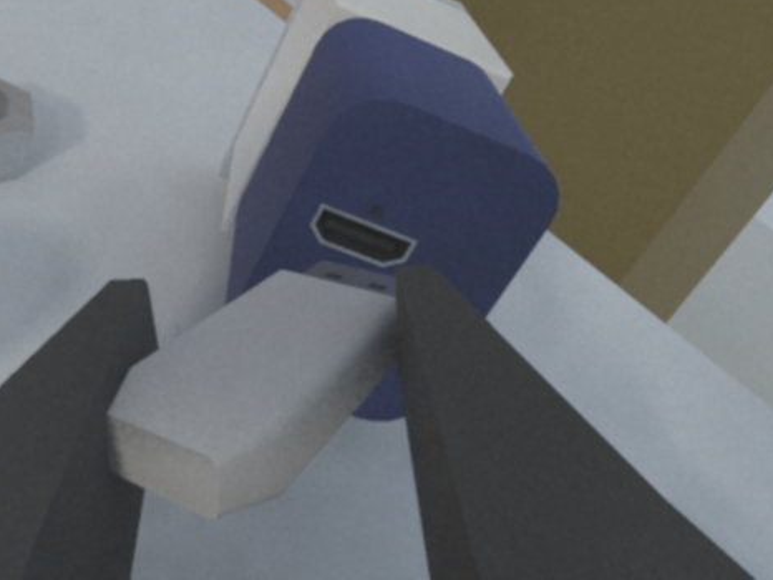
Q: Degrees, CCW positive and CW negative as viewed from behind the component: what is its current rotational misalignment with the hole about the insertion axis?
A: 28°
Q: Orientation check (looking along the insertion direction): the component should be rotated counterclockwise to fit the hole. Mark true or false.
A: False
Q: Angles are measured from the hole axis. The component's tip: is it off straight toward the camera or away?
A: Away, by 19°.
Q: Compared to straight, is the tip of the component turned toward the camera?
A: No
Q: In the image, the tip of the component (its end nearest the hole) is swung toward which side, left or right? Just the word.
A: right
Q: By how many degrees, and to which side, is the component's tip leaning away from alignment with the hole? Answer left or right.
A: 28 degrees, right
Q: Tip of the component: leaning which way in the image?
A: Right
